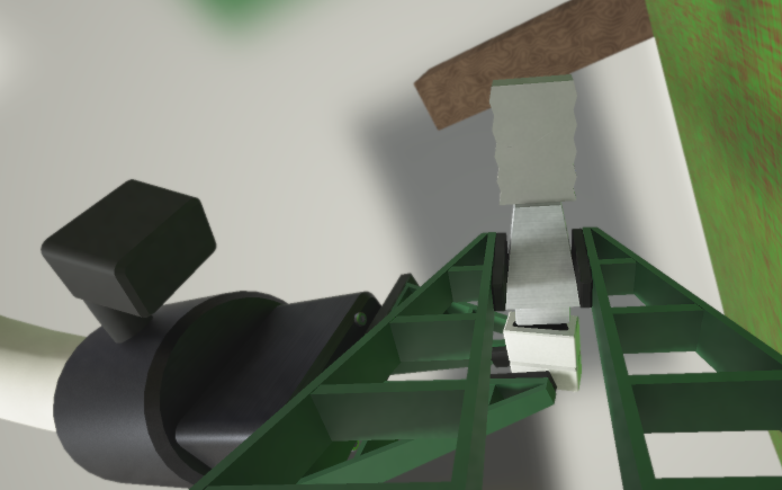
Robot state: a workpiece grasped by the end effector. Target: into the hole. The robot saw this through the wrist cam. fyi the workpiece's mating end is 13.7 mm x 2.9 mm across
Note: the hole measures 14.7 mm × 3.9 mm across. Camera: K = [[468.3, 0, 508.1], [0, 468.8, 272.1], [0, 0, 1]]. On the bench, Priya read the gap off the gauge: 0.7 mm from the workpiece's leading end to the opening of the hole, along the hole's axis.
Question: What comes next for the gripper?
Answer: Swing the workpiece's tail end 4° left and 5° closer to the camera, pivoting on its leading end. Roll it 13° clockwise, as seen from its tail end. Shift the workpiece 1 mm left. Then push it straight in.

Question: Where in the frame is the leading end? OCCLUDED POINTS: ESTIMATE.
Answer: [543, 320]

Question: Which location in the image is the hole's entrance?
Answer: [540, 323]

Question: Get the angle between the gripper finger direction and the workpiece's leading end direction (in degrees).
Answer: 90°

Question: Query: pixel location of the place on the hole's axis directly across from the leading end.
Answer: [540, 321]

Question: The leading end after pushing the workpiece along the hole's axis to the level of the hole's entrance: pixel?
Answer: [543, 322]
